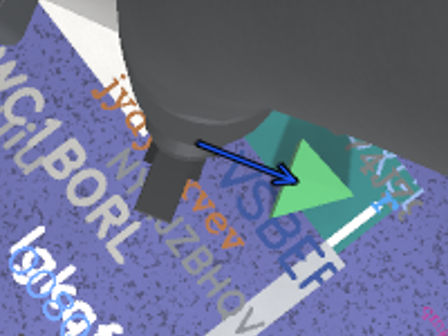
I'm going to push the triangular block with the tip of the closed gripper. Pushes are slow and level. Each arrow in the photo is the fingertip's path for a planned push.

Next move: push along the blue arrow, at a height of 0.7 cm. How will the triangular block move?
It slides along with almost no turn.
